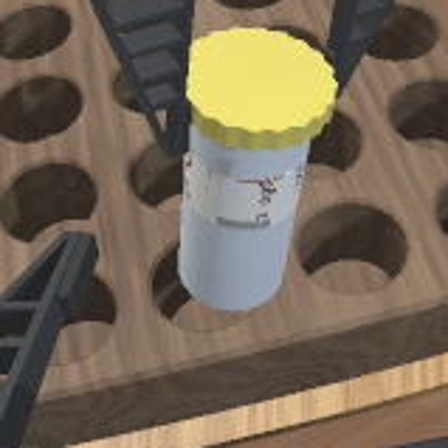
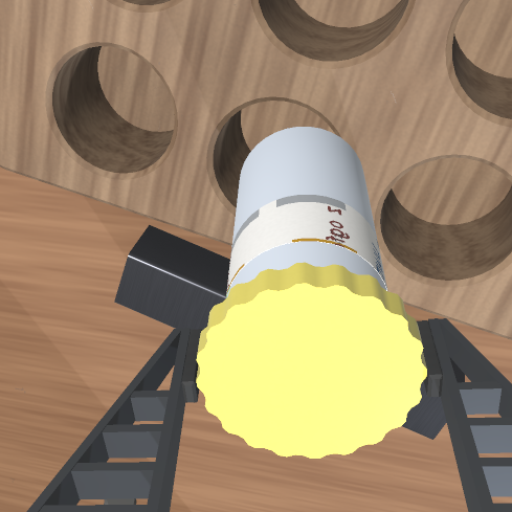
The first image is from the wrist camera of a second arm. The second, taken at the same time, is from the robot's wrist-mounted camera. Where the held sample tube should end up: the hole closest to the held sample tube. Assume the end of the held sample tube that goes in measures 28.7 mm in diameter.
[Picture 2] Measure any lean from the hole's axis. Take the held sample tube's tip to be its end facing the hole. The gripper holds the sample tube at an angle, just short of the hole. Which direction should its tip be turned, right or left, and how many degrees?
Right, 10 degrees

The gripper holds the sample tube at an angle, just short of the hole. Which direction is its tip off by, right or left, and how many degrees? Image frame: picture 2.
Left, 10 degrees

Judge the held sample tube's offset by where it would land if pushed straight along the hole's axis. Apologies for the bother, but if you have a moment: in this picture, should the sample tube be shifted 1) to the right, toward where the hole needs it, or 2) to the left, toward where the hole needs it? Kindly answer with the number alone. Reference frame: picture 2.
2

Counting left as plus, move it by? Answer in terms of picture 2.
6.8 mm
